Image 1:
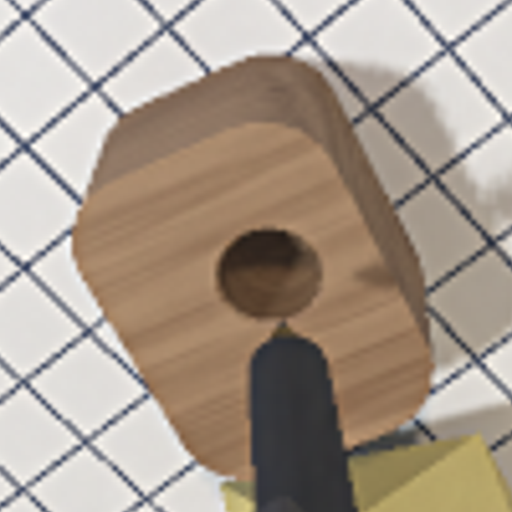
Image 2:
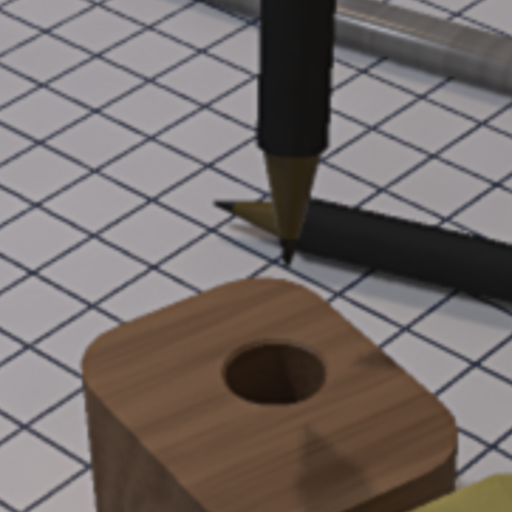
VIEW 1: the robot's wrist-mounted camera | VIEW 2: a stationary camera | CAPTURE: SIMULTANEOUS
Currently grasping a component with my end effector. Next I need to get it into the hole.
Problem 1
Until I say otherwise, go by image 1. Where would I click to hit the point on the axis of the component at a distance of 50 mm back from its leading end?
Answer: (302, 481)

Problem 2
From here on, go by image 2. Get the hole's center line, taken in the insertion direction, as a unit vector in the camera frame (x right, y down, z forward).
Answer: [0.01, 0.72, 0.69]

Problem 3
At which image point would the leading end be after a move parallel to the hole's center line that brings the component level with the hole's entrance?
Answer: (289, 362)

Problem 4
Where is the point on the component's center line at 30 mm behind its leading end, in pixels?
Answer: (295, 65)

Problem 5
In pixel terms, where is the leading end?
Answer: (287, 264)

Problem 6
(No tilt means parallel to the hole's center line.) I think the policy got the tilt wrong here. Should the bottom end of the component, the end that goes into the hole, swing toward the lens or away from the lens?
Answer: away

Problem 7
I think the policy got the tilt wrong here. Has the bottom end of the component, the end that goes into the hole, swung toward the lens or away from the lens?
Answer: toward

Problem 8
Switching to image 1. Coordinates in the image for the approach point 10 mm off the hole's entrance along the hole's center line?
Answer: (267, 309)

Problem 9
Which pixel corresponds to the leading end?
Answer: (282, 324)

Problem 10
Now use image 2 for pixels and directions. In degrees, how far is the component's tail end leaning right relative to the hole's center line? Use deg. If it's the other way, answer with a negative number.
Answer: 3

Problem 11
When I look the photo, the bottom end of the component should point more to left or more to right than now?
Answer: right

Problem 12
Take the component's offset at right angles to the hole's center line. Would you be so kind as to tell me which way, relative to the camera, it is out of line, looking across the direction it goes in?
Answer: Away from the camera

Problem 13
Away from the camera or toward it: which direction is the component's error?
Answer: Away from the camera.

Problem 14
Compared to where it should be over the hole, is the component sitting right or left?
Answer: right

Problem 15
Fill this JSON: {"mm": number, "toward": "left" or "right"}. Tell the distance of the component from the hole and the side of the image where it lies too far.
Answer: {"mm": 2.2, "toward": "right"}

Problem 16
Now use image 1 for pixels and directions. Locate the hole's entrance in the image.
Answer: (270, 277)

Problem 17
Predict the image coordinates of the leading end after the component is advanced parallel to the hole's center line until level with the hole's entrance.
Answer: (286, 265)

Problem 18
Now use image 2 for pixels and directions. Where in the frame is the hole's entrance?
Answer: (275, 371)

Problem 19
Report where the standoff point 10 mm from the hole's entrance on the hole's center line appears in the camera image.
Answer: (274, 317)

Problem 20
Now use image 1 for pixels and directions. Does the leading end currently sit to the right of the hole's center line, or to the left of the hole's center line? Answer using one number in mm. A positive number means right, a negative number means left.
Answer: 2.3

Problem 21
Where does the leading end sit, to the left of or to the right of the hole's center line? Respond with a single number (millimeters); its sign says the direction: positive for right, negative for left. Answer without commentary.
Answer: 2.3

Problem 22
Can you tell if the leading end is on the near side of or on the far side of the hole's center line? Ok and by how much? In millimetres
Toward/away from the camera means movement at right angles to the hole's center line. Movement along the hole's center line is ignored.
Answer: near side, 2.1 mm
